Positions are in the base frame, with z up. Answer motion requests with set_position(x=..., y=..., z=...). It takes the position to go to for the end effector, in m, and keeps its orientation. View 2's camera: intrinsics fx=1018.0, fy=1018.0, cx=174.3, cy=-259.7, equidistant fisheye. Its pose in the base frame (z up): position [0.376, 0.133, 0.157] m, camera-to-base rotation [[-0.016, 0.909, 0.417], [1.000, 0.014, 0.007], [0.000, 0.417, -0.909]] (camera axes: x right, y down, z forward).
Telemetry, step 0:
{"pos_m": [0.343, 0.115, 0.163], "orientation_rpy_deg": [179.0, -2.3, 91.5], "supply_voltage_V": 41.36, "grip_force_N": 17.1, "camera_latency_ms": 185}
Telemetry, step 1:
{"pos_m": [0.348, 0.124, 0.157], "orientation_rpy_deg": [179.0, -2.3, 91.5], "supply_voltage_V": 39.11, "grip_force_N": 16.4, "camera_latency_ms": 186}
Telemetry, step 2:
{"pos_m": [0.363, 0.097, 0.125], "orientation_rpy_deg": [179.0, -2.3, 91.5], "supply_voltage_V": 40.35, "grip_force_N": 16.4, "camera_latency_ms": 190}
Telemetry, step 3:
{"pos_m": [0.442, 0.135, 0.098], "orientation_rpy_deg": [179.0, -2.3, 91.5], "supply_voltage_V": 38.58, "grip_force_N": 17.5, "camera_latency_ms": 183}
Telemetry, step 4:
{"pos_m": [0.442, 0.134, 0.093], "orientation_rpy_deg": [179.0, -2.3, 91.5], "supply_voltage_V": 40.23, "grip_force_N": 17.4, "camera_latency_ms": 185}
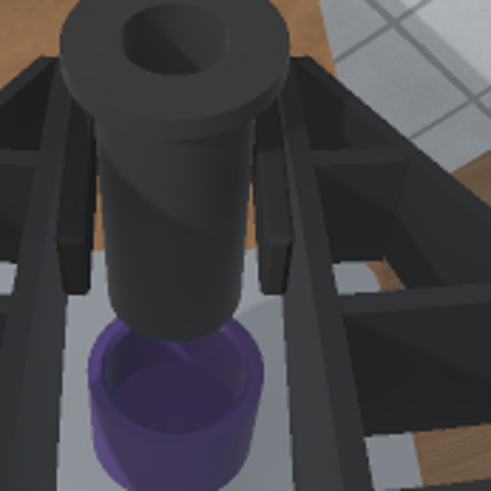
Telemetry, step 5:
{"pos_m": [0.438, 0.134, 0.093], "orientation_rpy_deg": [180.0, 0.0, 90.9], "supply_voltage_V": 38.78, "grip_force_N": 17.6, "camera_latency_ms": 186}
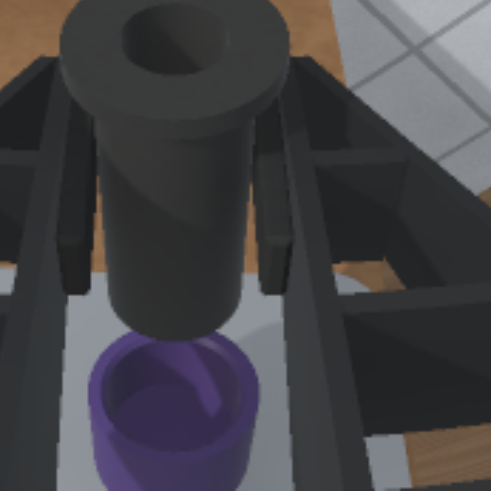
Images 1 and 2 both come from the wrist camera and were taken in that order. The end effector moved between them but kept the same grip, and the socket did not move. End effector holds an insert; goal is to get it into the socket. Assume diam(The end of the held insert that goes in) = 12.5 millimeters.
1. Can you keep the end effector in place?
set_position(x=0.438, y=0.134, z=0.093)
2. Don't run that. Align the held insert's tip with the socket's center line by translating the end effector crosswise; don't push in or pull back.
set_position(x=0.438, y=0.134, z=0.099)
